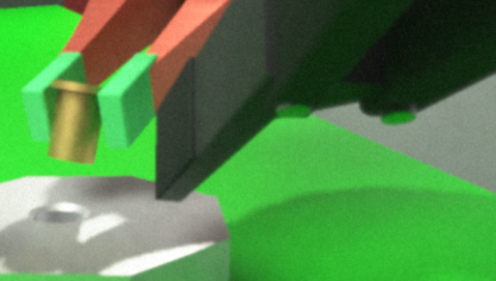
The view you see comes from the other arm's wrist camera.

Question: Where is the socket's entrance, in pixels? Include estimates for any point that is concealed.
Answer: (58, 213)
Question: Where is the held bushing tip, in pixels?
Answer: (70, 159)
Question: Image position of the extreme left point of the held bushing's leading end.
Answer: (46, 155)
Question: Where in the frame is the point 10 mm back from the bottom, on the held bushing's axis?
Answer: (77, 121)
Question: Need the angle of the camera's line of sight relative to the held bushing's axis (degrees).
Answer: 85
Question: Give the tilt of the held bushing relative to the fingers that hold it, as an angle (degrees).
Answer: 60
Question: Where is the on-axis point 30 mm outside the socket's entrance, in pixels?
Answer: (55, 97)
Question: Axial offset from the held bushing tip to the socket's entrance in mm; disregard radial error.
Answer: 12 mm
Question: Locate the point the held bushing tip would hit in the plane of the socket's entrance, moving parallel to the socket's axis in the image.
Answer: (71, 204)
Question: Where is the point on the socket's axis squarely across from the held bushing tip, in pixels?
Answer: (57, 166)
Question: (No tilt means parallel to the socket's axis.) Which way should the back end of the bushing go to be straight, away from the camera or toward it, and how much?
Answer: Toward the camera, 9 degrees.
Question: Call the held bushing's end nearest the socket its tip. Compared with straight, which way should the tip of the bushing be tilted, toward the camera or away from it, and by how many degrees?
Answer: Away from the camera, 9°
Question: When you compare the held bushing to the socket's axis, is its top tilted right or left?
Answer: right
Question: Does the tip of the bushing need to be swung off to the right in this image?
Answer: Yes.
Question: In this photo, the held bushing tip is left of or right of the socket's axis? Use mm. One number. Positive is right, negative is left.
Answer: 3
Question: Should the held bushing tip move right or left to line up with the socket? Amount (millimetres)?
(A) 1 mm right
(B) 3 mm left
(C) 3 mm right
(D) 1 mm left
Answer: B
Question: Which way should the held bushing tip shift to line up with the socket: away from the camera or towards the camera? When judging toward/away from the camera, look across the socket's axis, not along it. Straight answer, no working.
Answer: towards
